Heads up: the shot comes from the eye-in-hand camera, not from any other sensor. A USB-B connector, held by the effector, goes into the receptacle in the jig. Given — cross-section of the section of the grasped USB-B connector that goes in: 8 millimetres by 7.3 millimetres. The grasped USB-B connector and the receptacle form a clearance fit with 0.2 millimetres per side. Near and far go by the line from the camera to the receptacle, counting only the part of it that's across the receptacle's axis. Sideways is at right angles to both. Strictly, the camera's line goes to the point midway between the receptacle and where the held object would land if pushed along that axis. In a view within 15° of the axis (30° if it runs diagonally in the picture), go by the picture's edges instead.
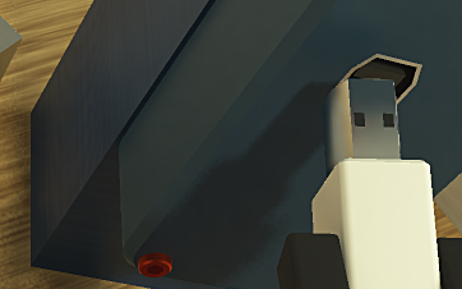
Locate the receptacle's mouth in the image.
(380, 80)
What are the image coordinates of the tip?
(361, 91)
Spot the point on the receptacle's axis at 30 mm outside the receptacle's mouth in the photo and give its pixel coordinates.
(413, 280)
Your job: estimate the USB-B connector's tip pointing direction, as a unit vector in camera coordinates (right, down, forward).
[0.02, -0.95, 0.30]
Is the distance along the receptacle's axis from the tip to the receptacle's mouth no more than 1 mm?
no
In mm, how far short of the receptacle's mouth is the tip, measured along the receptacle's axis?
4.2 mm
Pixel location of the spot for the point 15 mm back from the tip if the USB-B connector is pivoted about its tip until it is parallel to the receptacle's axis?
(377, 190)
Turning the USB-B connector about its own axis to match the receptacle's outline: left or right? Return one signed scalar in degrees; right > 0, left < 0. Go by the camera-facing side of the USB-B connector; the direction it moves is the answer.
16
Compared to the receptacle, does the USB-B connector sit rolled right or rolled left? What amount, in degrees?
16° left
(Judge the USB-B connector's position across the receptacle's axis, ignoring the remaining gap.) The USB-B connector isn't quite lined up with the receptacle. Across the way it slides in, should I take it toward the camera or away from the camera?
away
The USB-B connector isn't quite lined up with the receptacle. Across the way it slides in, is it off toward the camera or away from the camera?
toward
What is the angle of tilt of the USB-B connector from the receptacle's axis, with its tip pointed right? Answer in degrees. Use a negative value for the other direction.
4
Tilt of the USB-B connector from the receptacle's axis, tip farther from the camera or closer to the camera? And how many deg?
11° closer
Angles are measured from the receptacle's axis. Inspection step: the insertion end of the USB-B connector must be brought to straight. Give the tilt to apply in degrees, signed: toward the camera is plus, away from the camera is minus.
-11°
